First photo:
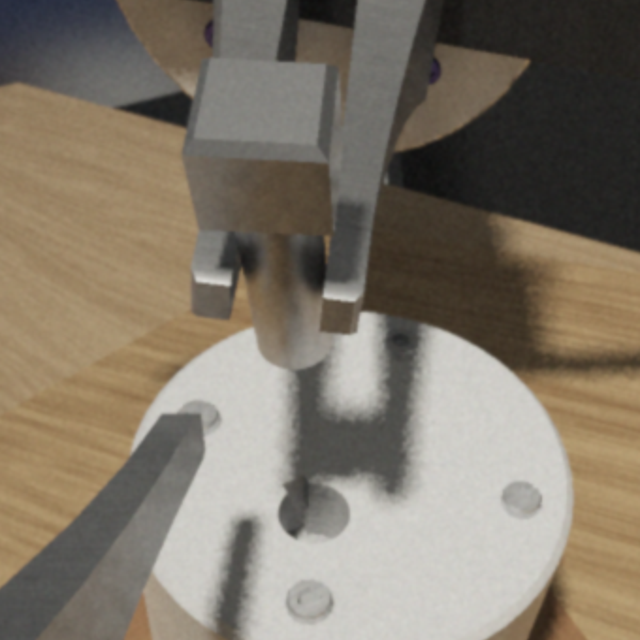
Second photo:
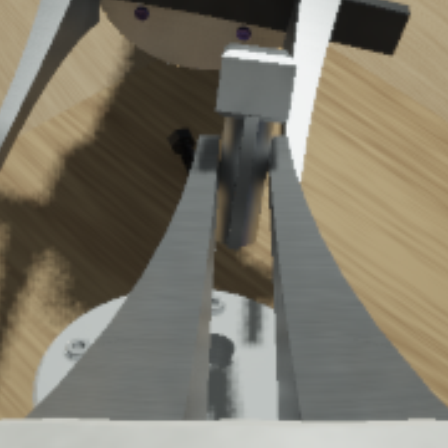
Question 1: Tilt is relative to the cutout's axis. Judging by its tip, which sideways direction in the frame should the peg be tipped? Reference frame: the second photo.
Right
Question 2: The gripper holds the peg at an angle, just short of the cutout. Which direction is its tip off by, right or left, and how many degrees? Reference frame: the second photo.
Left, 4.9 degrees
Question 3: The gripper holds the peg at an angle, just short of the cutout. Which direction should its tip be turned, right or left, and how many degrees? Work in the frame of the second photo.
Right, 4.9 degrees
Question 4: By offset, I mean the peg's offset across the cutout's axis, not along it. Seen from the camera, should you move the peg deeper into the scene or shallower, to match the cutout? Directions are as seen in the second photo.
Deeper
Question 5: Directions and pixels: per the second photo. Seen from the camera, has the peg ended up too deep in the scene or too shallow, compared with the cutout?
Too shallow
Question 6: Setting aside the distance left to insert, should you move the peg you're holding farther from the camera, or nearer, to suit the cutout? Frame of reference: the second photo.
Farther
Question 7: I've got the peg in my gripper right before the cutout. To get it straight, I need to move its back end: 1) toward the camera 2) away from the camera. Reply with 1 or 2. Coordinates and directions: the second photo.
1
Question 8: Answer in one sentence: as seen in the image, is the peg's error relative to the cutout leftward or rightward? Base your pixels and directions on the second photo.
Its error is rightward.
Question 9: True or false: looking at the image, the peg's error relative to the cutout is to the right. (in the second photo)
True
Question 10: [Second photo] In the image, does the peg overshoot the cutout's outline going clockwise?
Yes.
